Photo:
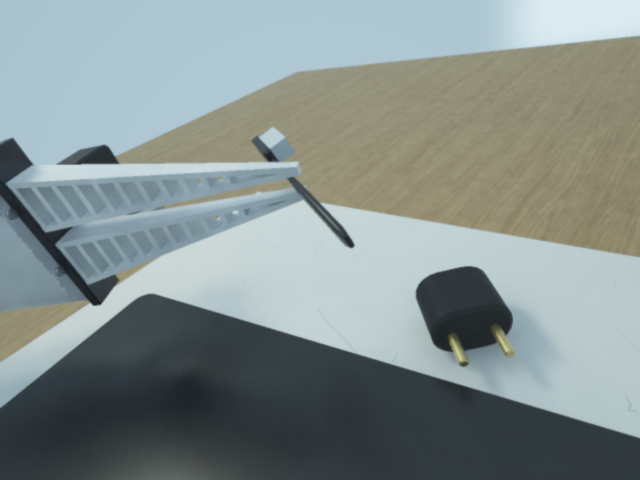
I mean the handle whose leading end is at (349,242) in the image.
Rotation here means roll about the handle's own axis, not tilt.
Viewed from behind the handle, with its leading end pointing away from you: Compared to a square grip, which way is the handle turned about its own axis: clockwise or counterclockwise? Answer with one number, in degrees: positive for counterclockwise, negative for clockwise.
-14
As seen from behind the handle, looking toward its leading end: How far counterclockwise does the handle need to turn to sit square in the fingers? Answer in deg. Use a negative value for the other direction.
14
